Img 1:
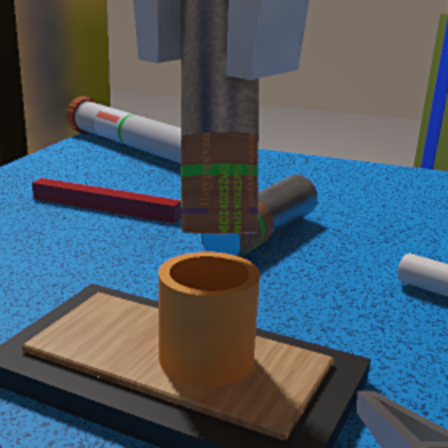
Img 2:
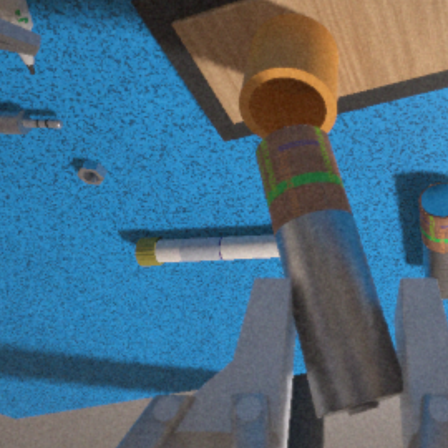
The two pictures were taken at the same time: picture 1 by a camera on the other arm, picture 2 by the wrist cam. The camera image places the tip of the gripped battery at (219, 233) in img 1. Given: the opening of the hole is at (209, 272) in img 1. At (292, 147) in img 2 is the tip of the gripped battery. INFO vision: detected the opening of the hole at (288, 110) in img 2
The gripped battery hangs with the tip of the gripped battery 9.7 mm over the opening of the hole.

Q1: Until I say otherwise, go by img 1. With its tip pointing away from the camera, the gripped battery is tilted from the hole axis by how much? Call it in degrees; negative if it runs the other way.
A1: -21
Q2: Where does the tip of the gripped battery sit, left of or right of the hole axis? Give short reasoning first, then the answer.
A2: Tip at (219, 233), hole at (209, 272)
Gap along the axis ≈ 9.7 mm
Pushed straight in, it lands at (218, 265)
Its miss has a component of 8.5 px right
Scale that way ≈ 3.6 px/mm
Offset = 8.5 / 3.6 = 2.4 mm
Answer: Right
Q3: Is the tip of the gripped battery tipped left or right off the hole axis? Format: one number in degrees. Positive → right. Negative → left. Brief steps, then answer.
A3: Tip at (219, 233)
50 mm back along its center line: (220, 45)
If it were straight, that would be at (227, 40)
The difference has a component of 6.9 px left
At about 3.94 px/mm, that's 6.9 / 3.94 = 1.8 mm
Its rear end leans asin(1.8 / 50) = 2° that way, so its tip points right
Answer: 2
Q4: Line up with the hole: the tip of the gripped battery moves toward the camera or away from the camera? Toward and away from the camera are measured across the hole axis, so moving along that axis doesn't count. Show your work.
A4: Img 1: tip at (219, 233), hole at (209, 272)
Img 2: tip at (292, 147), hole at (288, 110)
Let g be the gap along the axis, d the offset away from img 1's camera, and s the offset to the right in img 1
s ≈ 2.4 mm
In img 1 it looks 10.8 mm out along the axis: 0.9 g + 0.43 d = 10.8
In img 2 it looks 2.5 mm across the axis (right is positive): 0.8 d - 0.6 s = 2.5
Solving: g = 9.6 mm, d = 4.9 mm
Answer: Toward
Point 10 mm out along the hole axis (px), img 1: (210, 238)
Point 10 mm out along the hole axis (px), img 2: (285, 133)
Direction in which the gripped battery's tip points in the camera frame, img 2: [-0.27, -0.88, 0.40]
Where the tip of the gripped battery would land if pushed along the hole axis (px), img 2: (295, 124)
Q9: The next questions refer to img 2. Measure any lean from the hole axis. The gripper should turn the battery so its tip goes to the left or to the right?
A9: So the tip goes to the right.
